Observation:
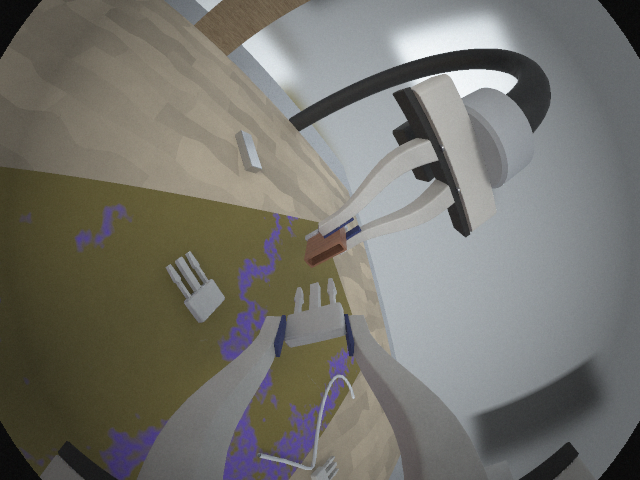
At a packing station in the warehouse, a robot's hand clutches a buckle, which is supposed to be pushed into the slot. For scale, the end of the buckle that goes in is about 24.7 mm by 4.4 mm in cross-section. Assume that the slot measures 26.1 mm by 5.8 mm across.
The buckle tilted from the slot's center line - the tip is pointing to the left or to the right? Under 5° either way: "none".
none
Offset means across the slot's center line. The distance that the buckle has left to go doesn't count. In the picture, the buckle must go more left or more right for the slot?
More right
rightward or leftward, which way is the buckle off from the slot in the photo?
leftward
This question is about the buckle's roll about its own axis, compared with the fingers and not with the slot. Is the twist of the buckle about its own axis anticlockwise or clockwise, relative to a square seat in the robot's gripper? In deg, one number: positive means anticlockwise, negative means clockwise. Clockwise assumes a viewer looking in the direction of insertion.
18
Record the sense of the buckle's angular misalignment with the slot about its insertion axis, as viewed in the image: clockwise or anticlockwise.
clockwise
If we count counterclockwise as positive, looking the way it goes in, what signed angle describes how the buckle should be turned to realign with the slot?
16°
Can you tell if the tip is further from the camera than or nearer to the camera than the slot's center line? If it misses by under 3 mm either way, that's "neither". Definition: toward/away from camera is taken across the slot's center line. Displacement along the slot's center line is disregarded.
further
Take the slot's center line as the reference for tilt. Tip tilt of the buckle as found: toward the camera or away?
As found, the tip is tilted 10° away from the camera.
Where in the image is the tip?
(315, 285)
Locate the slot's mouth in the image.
(325, 255)
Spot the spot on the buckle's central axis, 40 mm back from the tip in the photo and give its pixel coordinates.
(314, 334)
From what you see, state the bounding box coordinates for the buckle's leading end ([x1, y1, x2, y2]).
[296, 277, 334, 293]
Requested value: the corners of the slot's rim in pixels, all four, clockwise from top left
(306, 260), (339, 243), (344, 249), (311, 266)
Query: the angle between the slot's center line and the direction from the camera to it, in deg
37°
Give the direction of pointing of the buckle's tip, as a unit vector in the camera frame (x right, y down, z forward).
[-0.01, -0.40, 0.92]
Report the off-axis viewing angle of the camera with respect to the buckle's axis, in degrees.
35°
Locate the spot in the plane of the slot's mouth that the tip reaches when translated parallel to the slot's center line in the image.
(317, 262)
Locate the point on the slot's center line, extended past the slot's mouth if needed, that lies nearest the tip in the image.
(323, 278)
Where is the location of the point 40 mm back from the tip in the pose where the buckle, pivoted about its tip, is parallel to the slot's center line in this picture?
(309, 342)
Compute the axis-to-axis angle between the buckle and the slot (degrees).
10°
